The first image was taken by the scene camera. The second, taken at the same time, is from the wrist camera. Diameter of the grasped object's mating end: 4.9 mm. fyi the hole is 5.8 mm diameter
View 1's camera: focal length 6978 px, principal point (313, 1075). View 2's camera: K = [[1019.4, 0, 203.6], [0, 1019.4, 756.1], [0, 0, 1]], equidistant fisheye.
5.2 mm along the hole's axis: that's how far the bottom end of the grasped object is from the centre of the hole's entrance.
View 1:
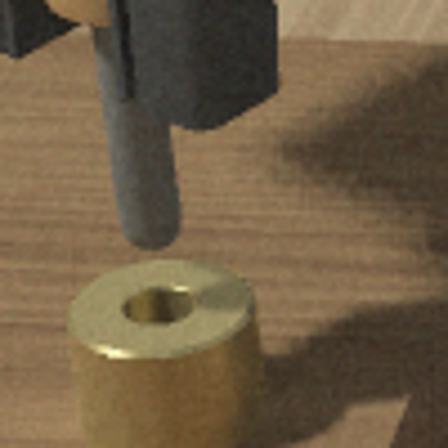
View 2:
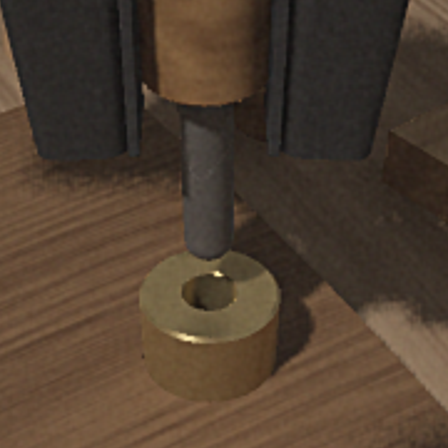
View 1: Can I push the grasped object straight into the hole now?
Yes. It's lined up and straight, so push it straight in.
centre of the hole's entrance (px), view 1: (160, 305)
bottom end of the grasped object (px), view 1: (154, 246)
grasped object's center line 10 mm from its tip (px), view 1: (138, 133)
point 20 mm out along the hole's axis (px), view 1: (131, 79)
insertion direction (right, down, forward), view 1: [0.10, 0.80, 0.59]
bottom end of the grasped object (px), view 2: (209, 254)
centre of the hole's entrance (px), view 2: (209, 291)
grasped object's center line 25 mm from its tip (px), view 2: (205, 49)
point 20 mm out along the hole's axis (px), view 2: (208, 140)
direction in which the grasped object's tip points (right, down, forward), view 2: [0.02, 0.34, 0.94]
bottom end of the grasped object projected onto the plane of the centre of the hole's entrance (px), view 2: (209, 290)
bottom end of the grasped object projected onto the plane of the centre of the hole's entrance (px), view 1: (161, 304)
